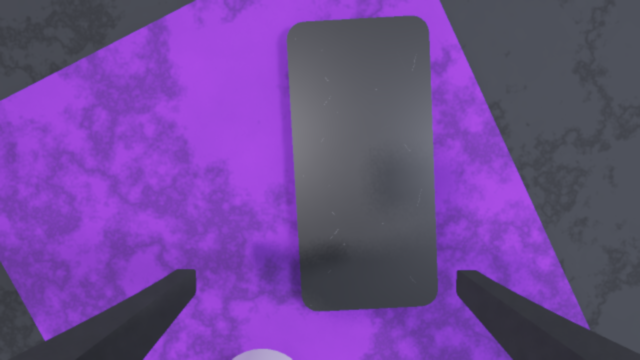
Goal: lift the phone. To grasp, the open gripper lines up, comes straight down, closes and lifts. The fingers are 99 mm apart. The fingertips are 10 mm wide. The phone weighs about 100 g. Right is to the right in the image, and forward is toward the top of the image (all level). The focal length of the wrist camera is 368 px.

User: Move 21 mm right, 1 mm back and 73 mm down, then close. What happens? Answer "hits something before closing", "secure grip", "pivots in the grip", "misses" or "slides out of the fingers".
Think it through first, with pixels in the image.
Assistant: Open fingertips: (274, 239) and (445, 240)
Their height above the table: 6 mm
Way in: clear.
The fingers overlap it by 3 mm from their tips.
Width at the pads: 78 mm
Once gripped, the pads press on it head-on.
Weight: about 100 g
Center of mass: (363, 167), 42 mm horizontally from the middle of where it's gripped
The pads can hold that.
Answer: secure grip
